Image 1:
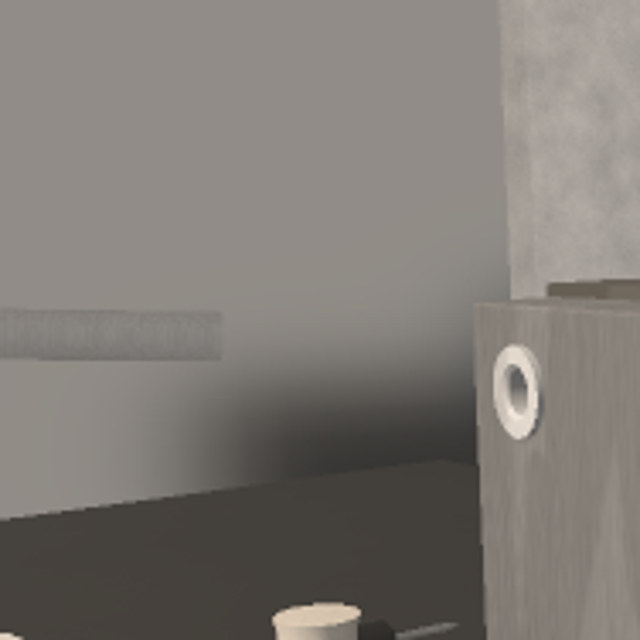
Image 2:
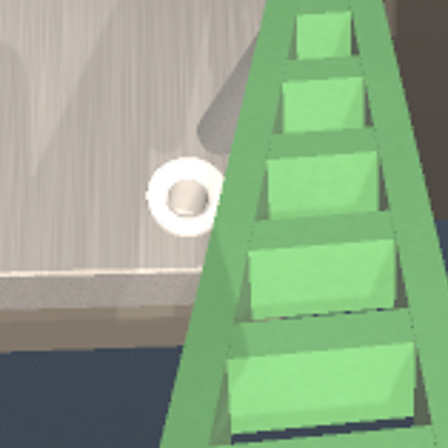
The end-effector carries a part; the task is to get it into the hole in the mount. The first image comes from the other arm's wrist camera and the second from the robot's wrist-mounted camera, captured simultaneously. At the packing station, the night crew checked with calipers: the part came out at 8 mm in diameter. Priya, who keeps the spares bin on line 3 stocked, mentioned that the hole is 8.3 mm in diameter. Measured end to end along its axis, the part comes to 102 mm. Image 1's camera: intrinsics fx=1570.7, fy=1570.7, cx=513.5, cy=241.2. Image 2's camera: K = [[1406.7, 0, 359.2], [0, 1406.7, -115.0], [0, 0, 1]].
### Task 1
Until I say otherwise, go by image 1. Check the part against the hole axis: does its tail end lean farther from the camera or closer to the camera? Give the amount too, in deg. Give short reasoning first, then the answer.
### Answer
If it were straight, the part would be seen about 73° from end-on
It's seen about 82° from end-on
Its tail end leans 82 - 73 = 9° farther from the camera, so its tip points closer to the camera
Answer: farther, 9°

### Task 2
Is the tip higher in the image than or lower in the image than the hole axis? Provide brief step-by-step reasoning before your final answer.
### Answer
Tip at (220, 336), hole at (514, 392)
Gap along the axis ≈ 53.9 mm
Pushed straight in, it lands at (511, 314)
Its miss has a component of 77.4 px up in the image
Scale that way ≈ 5.59 px/mm
Offset = 77.4 / 5.59 = 13.8 mm
Answer: higher

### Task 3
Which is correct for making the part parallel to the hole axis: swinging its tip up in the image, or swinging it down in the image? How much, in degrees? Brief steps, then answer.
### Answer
Tip at (220, 336)
30 mm back along its center line: (27, 334)
If it were straight, that would be at (31, 351)
The difference has a component of 17.9 px up in the image
At about 6.43 px/mm, that's 17.9 / 6.43 = 2.8 mm
Its tail end leans asin(2.8 / 30) = 5° that way, so its tip points down in the image
Answer: up, 5°
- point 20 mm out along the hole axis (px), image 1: (413, 402)
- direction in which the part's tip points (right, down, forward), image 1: [0.95, 0.03, 0.32]
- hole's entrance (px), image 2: (188, 195)
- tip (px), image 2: (220, 133)
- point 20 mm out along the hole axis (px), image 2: (197, 150)
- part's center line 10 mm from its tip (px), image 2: (236, 109)
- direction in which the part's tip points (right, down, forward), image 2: [-0.35, 0.53, 0.77]
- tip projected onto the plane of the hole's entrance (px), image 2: (190, 260)
